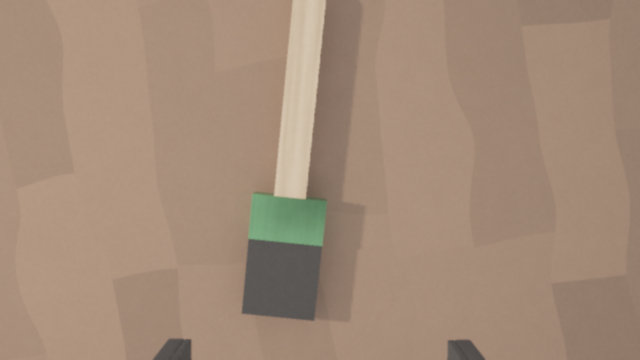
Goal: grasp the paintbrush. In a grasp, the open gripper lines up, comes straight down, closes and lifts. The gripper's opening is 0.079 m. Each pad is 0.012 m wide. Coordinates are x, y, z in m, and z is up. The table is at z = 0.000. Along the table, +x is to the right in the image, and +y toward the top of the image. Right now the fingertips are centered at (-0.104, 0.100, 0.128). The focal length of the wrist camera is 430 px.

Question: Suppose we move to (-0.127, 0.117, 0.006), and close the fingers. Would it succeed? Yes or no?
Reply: Yes

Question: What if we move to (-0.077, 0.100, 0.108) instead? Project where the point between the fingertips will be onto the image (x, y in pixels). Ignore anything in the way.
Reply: (394, 329)

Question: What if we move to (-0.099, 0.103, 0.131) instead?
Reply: (336, 354)

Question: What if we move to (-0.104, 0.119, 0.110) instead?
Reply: (319, 280)

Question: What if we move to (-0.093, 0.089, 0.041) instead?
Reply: (340, 296)

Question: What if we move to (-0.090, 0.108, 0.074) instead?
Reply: (351, 278)
